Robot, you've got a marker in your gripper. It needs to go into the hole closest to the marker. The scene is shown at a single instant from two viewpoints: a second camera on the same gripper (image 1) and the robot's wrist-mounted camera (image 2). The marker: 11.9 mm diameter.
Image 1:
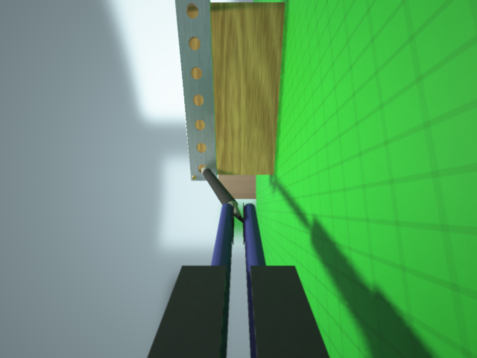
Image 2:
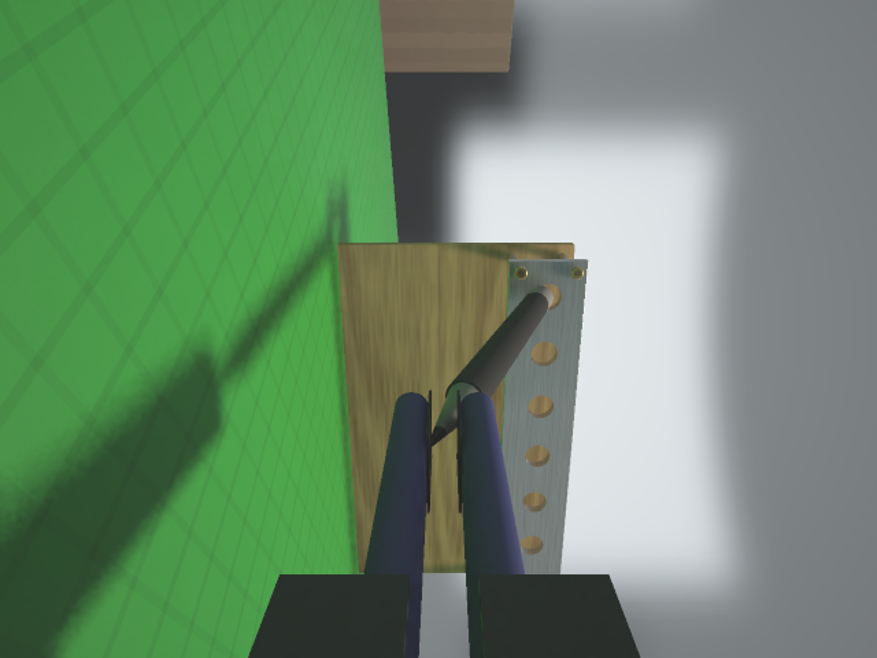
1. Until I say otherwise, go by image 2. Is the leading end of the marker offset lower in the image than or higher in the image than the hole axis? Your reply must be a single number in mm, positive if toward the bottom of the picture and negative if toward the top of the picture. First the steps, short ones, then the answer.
Leading end at (541, 297), hole at (548, 297)
Gap along the axis ≈ 3.0 mm
Pushed straight in, it lands at (540, 295)
Its miss has a component of 1.8 px toward the top of the picture
Scale that way ≈ 2.0 px/mm
Offset = 1.8 / 2.0 = 0.9 mm
Answer: -0.9
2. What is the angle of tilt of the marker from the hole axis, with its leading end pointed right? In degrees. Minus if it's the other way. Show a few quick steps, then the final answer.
Leading end at (541, 297)
50 mm back along its center line: (516, 329)
If it were straight, that would be at (563, 333)
The difference has a component of 45.6 px left
At about 2.57 px/mm, that's 45.6 / 2.57 = 17.7 mm
Its tail end leans asin(17.7 / 50) = 21° that way, so its leading end points right
Answer: 21
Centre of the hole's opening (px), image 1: (202, 169)
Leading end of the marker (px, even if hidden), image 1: (205, 170)
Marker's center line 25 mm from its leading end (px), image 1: (209, 175)
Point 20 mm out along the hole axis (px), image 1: (199, 173)
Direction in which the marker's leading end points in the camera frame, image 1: [-0.36, -0.31, 0.88]
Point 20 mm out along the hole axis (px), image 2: (556, 309)
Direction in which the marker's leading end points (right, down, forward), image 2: [0.36, -0.30, 0.89]
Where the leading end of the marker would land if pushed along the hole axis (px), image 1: (205, 169)
